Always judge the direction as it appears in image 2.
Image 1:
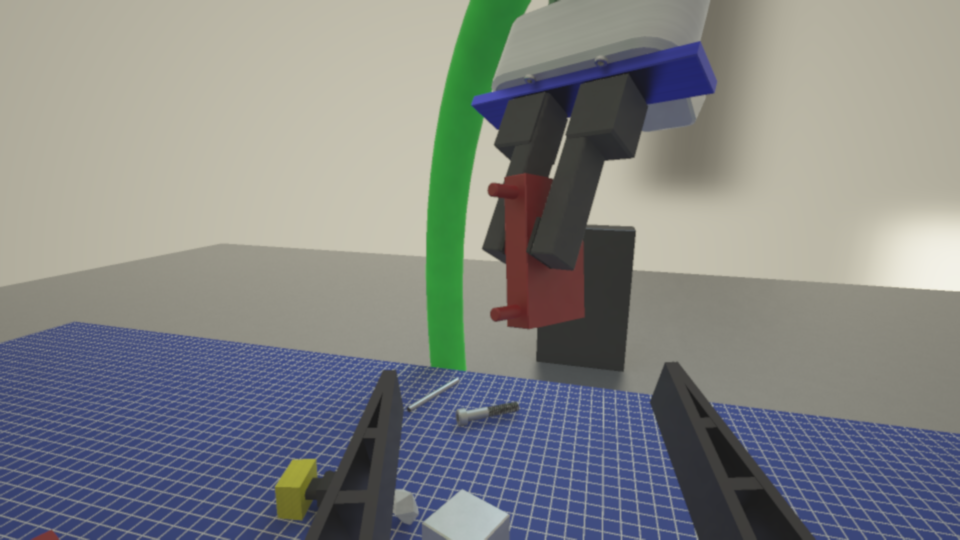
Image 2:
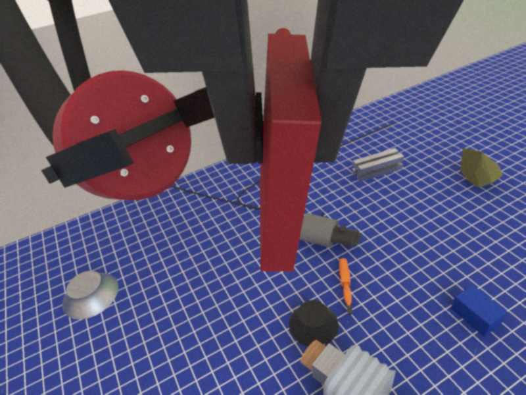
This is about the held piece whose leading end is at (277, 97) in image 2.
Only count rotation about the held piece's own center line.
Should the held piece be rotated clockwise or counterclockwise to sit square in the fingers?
Counterclockwise
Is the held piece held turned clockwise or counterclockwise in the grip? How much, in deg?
Clockwise, 4.4 degrees
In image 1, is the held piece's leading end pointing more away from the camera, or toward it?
Toward
